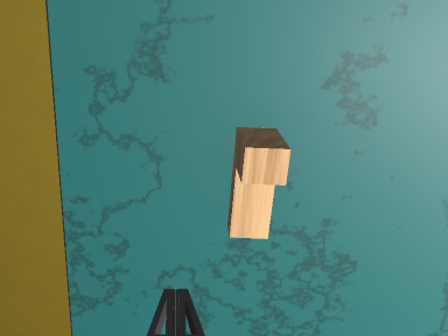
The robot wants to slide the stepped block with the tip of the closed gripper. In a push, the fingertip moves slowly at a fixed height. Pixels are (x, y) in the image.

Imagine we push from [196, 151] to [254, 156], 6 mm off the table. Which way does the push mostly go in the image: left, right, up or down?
right

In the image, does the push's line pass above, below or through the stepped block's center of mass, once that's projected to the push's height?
Above it

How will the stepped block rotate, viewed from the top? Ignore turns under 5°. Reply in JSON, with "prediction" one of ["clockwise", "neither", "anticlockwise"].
{"prediction": "clockwise"}
